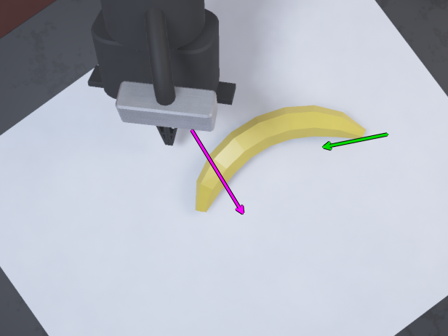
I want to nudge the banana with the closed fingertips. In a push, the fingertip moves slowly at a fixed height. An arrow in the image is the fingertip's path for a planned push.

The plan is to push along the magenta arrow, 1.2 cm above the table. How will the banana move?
It slides, and turns counterclockwise by about 35° (seen from above).
